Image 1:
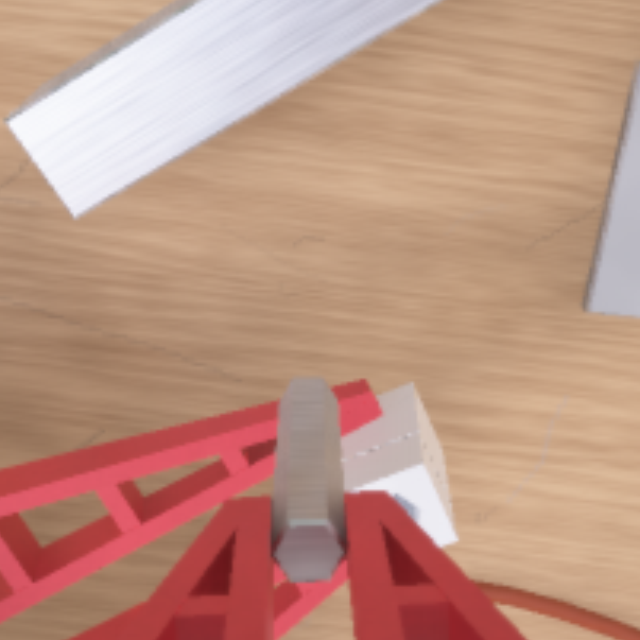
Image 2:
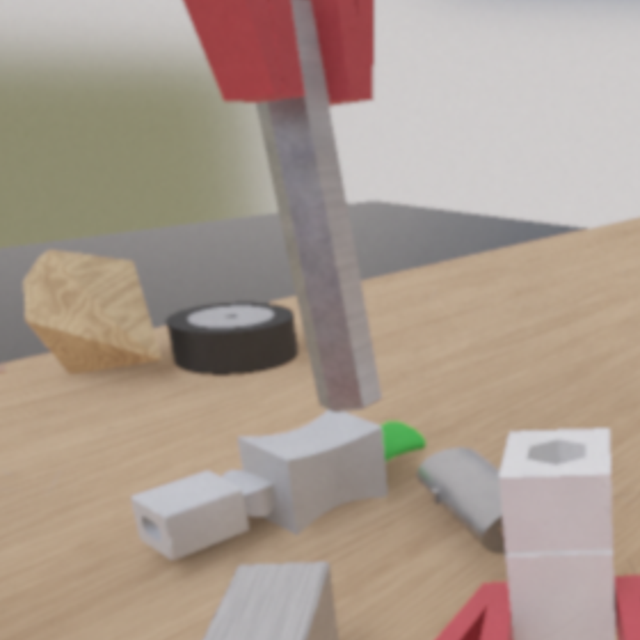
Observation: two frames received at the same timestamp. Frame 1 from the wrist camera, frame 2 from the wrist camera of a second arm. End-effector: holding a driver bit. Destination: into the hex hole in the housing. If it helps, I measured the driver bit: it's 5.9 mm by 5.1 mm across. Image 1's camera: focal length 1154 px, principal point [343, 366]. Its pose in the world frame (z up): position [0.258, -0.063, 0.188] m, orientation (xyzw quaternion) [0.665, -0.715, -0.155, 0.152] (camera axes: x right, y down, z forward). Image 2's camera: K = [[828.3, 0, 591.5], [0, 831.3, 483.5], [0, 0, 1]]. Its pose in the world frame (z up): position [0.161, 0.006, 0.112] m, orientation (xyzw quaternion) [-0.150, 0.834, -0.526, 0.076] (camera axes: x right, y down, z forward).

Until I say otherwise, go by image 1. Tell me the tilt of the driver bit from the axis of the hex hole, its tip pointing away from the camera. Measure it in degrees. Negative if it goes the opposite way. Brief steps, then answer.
Tip at [308, 400]
30 mm back along its center line: [308, 529]
If it were straight, that would be at [295, 552]
The difference has a component of 22.5 px towards the camera
At about 11.43 px/mm, that's 22.5 / 11.43 = 2.0 mm
Its tail end leans asin(2.0 / 30) = 4° that way, so its tip points away from the camera
Answer: 4
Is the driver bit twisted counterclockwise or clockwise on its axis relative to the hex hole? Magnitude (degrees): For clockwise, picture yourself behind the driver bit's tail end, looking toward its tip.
clockwise, 21°
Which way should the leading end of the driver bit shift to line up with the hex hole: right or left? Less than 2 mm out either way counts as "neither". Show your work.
Tip at [308, 400], hex hole at [393, 520]
Gap along the axis ≈ 6.1 mm
Pushed straight in, it lands at [310, 377]
Its miss has a component of 82.2 px left
Scale that way ≈ 9.2 px/mm
Offset = 82.2 / 9.2 = 8.9 mm
Answer: right
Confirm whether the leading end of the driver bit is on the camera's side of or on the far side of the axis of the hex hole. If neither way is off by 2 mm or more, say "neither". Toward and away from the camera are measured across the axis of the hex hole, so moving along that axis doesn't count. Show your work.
Image 1: tip at [308, 400], hex hole at [393, 520]
Image 2: tip at [351, 405], hex hole at [557, 451]
Let g be the gap along the axis, d the offset away from image 1's camera, and s the offset to the right in image 1
s ≈ -8.9 mm
In image 1 it looks -12.5 mm out along the axis: 0.49 g + 0.87 d + 0.06 s = -12.5
In image 2 it looks 5.5 mm out along the axis: 0.92 g - 0.17 d + 0.35 s = 5.5
Solving: g = 6.2 mm, d = -17.2 mm
Answer: camera's side
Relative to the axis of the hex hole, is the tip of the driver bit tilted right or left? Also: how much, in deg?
left, 2°
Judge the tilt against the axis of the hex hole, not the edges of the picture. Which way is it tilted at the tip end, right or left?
left
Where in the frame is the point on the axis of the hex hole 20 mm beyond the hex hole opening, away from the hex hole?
[400, 622]
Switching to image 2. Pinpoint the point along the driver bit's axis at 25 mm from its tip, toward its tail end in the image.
[295, 118]
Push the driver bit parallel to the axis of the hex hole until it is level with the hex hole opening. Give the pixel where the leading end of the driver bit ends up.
[361, 463]
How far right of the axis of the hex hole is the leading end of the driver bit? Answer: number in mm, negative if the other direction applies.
-19.2
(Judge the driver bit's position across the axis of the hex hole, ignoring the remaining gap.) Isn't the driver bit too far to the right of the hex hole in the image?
No
